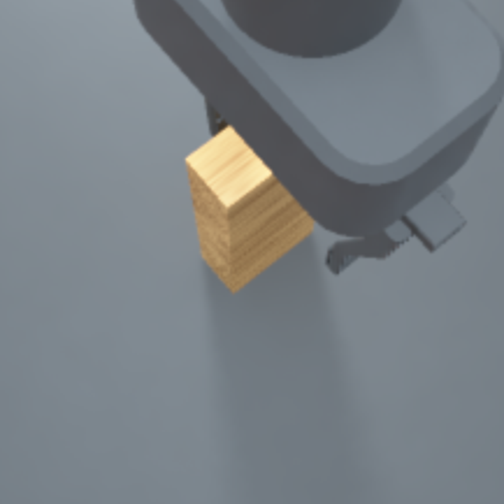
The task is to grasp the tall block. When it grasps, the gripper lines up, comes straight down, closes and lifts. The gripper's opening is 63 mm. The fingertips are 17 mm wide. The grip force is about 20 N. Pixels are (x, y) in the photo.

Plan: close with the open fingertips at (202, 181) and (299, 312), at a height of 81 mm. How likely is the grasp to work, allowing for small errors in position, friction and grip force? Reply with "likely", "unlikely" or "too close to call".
too close to call
